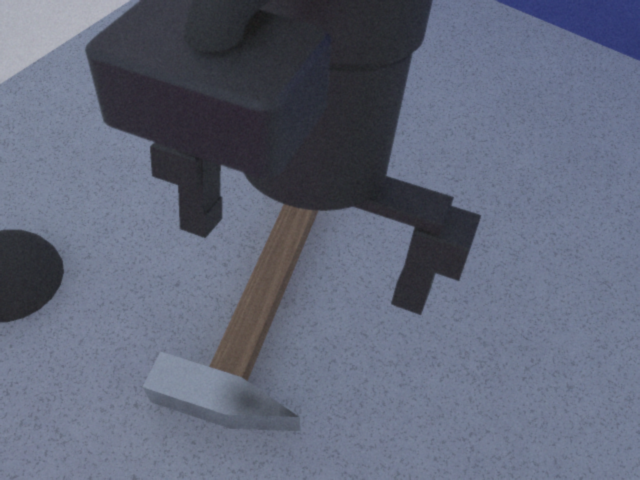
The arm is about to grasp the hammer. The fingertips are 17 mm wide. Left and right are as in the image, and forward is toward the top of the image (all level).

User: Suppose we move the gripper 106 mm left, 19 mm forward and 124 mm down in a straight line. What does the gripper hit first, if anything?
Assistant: The hammer
